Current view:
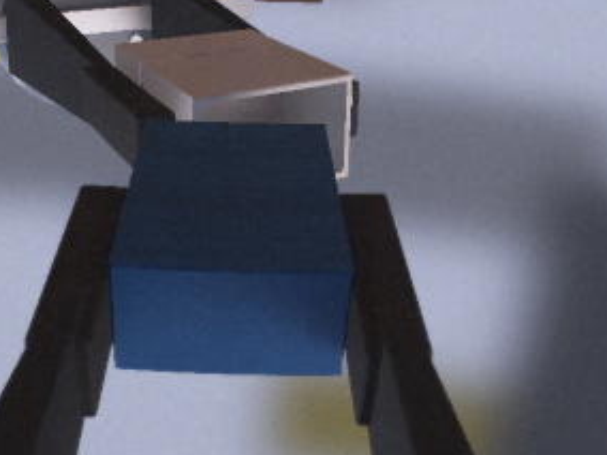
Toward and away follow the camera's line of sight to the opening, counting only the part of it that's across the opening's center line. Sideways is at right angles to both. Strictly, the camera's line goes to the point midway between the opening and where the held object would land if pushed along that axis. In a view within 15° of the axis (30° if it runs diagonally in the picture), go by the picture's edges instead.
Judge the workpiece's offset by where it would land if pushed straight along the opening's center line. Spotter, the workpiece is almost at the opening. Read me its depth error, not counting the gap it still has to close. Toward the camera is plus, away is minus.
+12 mm
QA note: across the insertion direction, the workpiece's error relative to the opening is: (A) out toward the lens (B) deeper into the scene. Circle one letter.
A
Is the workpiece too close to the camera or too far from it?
Too close
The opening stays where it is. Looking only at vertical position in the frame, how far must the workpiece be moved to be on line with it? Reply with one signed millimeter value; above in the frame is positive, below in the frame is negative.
+9 mm
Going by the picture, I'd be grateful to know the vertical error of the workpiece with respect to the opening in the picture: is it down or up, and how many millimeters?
Down, 9 mm
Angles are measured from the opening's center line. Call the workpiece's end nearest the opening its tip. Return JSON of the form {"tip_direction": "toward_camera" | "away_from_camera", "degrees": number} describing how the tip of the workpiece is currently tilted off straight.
{"tip_direction": "away_from_camera", "degrees": 19}
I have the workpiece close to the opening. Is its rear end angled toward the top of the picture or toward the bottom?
Bottom
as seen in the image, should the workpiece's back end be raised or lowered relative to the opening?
it should be raised.
